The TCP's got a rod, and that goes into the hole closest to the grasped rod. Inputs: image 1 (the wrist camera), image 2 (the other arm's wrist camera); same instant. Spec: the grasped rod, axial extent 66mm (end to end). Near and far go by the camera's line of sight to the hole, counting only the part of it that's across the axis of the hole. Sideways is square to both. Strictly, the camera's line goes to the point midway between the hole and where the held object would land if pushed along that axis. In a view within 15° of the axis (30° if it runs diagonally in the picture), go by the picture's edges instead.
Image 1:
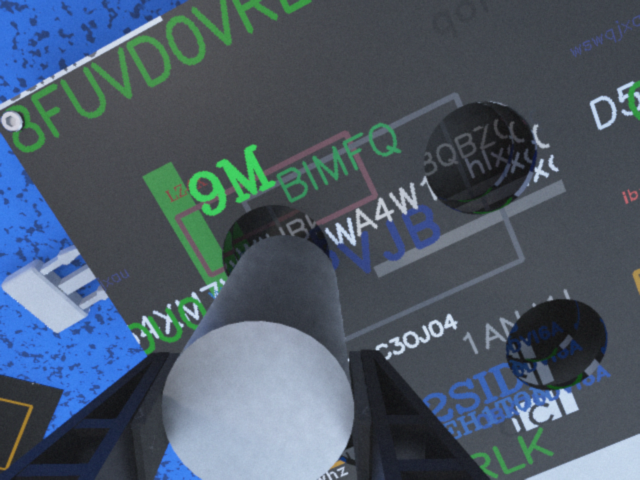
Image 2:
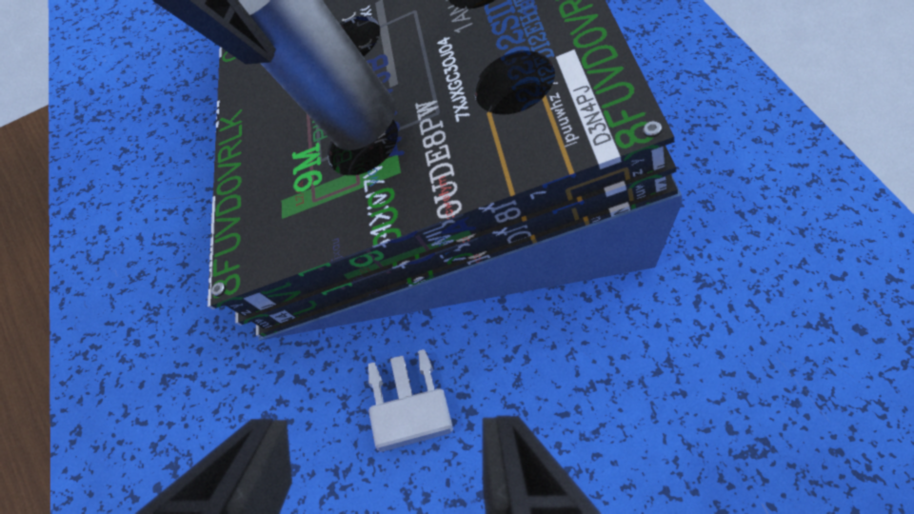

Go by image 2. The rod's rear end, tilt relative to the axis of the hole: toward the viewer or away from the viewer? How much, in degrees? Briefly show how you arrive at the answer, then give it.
If it were straight, the rod would be seen about 50° from end-on
It's seen about 53° from end-on
Its rear end leans 53 - 50 = 3° away from the viewer, so its leading end points toward the viewer
Answer: Away, 3°
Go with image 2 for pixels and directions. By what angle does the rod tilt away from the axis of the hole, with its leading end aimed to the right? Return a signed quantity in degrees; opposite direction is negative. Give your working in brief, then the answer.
Leading end at (362,119)
50 mm back along its center line: (284,23)
If it were straight, that would be at (293,21)
The difference has a component of 8.6 px to the left
At about 2.99 px/mm, that's 8.6 / 2.99 = 2.9 mm
Its rear end leans asin(2.9 / 50) = 3° that way, so its leading end points to the right
Answer: 3
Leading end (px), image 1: (284,286)
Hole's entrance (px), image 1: (275,257)
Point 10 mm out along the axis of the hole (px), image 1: (273,268)
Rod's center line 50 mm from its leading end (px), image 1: (267,366)
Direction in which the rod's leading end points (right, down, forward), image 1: [0.00, -0.19, 0.98]
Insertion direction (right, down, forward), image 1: [-0.01, -0.26, 0.96]
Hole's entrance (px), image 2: (362,143)
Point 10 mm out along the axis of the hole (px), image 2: (350,127)
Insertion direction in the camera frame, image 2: [0.34, 0.45, 0.82]
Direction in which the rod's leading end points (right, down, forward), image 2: [0.41, 0.45, 0.79]
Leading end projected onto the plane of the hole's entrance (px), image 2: (374,136)
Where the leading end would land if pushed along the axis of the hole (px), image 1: (286,272)
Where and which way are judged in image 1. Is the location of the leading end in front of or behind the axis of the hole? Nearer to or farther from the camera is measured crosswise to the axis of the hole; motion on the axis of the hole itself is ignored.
Behind
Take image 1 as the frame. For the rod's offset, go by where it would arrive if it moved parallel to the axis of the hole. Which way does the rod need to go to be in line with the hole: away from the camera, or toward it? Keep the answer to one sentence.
It needs to go toward the camera.
